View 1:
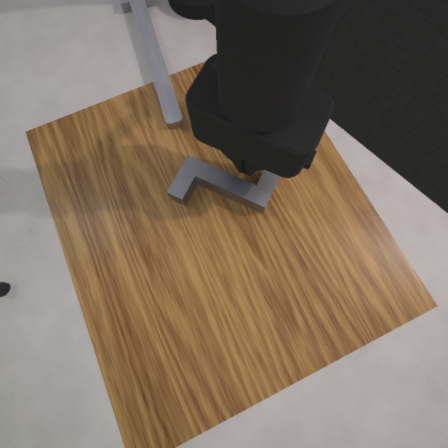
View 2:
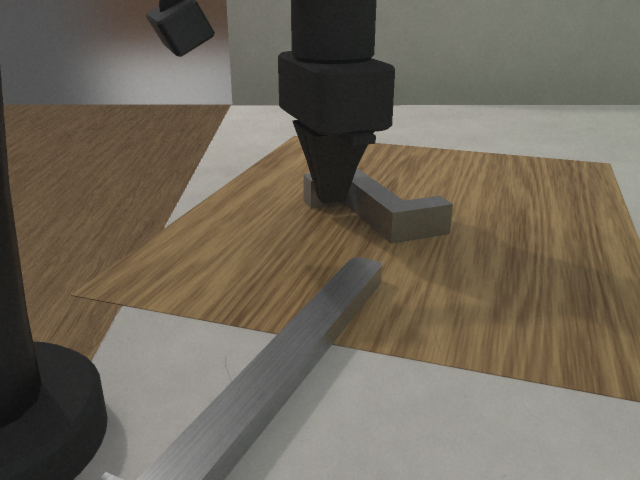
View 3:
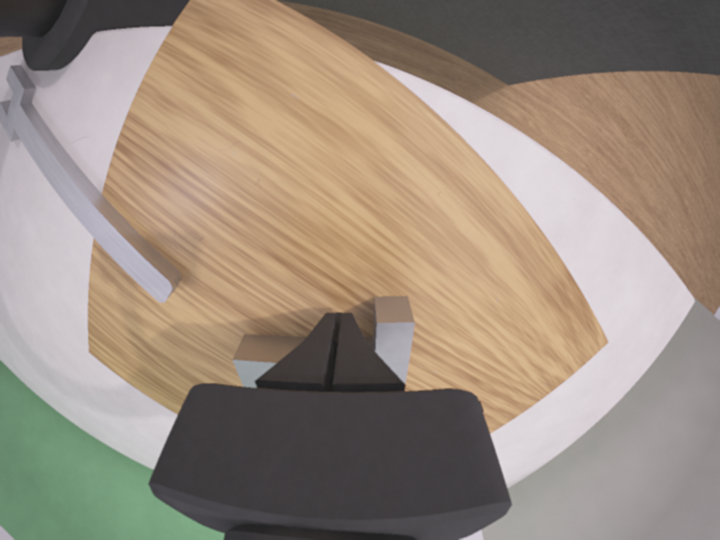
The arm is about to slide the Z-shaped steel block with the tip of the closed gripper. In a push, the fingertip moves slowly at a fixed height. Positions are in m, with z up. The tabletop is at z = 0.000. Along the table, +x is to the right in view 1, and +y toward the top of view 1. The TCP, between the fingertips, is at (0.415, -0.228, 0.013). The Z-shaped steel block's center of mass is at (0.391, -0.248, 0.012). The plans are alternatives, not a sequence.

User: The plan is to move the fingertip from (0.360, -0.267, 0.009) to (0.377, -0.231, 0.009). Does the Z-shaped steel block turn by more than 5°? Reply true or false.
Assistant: true

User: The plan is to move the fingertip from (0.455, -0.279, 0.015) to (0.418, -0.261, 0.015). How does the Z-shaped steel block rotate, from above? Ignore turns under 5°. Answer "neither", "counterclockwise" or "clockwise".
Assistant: neither

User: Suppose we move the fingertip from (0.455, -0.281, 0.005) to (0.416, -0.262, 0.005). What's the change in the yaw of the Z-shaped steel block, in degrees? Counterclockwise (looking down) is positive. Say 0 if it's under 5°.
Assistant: 0

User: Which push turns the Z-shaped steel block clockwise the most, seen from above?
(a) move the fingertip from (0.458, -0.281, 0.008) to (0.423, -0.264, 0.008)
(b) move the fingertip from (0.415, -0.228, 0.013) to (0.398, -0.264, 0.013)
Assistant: (b)

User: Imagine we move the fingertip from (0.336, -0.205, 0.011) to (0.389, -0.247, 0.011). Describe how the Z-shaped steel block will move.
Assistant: It slides along with almost no turn.

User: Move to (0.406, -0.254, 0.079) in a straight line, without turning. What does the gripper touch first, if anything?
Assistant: Nothing
